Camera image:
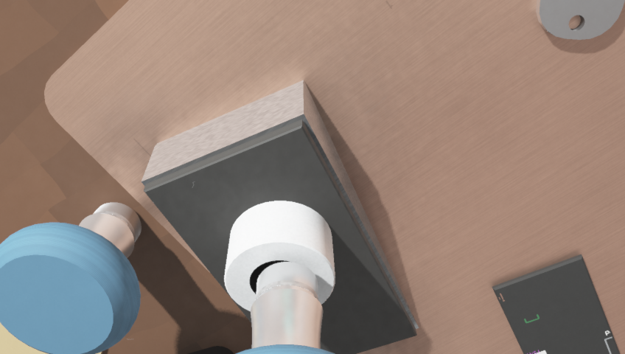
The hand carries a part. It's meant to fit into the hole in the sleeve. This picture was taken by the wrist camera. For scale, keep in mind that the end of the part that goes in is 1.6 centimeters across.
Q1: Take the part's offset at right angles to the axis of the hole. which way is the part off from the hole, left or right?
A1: right

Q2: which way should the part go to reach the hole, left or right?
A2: left

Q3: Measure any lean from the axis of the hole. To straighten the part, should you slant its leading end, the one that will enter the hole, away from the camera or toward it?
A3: away

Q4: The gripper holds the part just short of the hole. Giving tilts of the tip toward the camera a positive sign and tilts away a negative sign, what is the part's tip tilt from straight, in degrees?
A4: +2°

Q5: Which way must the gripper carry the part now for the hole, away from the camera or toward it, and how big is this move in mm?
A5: Away from the camera, 1.8 mm.

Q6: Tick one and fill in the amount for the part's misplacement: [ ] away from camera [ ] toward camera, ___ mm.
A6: Toward camera, 1.8 mm
